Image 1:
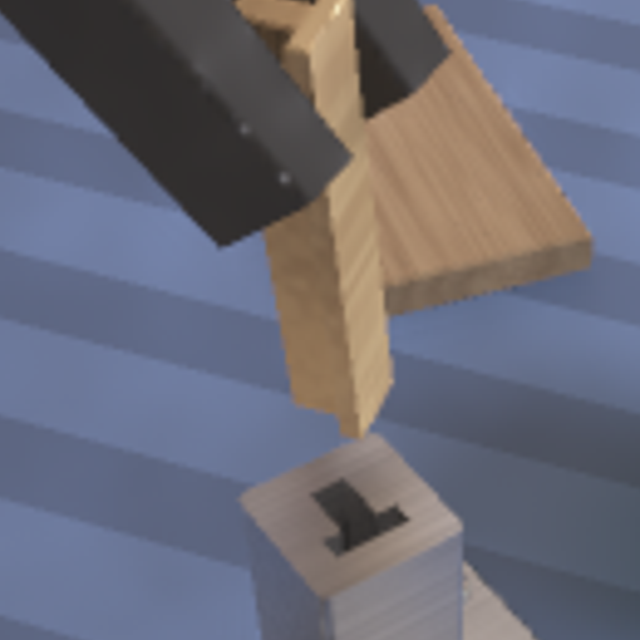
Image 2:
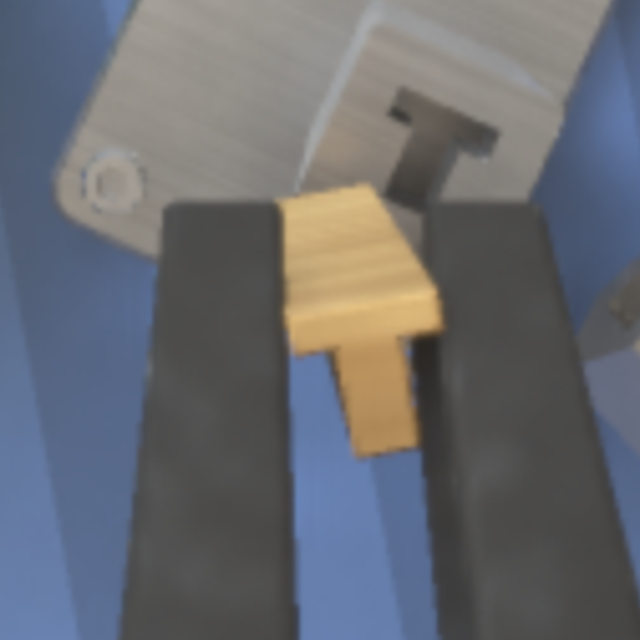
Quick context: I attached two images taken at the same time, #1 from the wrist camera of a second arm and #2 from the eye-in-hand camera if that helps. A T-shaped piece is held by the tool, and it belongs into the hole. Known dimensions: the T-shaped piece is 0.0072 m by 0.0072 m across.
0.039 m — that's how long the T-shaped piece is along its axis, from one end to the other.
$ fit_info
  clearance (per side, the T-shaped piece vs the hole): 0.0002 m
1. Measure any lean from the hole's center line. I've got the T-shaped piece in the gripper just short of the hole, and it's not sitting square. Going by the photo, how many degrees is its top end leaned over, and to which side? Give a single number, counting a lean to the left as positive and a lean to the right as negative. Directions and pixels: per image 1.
3°

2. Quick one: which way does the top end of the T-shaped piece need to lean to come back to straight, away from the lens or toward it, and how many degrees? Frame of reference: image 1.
Away from the lens, 4°

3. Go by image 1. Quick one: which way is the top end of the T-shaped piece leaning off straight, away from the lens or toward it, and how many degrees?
Toward the lens, 4°

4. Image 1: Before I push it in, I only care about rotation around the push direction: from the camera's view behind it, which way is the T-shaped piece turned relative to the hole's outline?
Counterclockwise

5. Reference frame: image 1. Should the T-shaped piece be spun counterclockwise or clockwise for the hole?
Clockwise

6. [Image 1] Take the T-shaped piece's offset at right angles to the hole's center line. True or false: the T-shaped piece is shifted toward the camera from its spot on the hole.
False

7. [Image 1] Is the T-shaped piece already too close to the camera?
No

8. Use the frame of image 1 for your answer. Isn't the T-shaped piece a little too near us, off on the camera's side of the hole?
No
